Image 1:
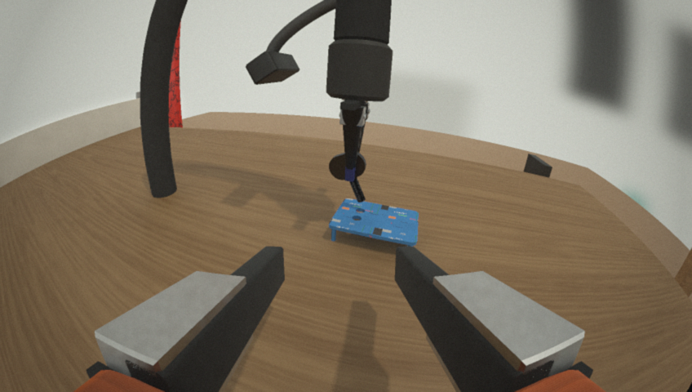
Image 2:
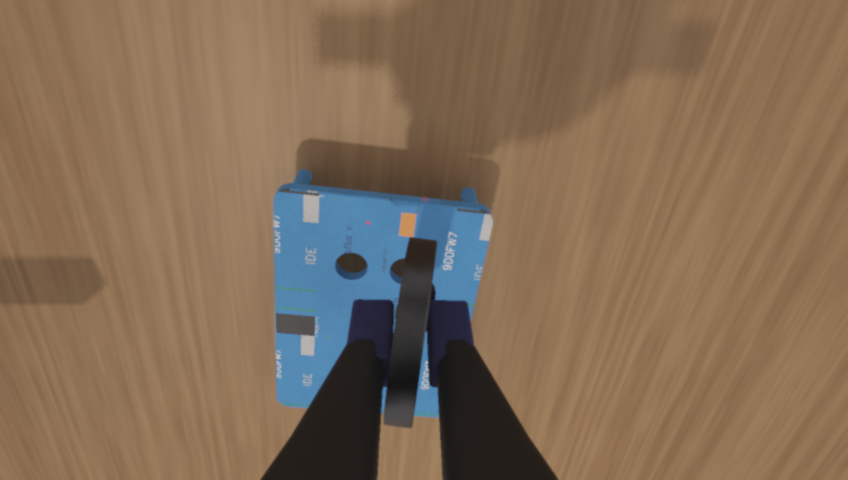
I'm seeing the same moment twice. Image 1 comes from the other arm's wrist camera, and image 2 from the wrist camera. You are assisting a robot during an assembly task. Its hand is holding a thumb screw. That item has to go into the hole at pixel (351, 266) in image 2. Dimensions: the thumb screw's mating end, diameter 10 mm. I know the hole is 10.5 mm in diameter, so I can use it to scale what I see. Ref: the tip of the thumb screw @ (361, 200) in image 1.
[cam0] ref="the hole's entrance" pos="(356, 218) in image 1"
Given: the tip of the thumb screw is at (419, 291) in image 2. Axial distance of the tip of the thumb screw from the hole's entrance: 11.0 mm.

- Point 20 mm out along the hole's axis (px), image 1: (358, 201)
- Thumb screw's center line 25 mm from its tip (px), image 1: (353, 181)
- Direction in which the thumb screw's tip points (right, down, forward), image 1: [0.38, 0.85, 0.37]
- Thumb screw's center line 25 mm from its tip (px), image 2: (415, 310)
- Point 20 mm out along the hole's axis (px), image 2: (344, 305)
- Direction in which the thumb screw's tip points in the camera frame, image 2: [0.03, -0.10, 0.99]
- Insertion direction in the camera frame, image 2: [-0.02, -0.51, 0.86]
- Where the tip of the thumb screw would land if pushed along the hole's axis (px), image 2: (419, 271)
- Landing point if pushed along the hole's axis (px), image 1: (360, 208)

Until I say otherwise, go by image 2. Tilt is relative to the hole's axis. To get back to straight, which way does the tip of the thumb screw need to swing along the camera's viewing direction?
Toward the camera

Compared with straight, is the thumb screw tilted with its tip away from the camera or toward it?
It's tilted with its tip away from the camera.

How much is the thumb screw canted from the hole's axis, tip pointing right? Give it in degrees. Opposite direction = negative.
5
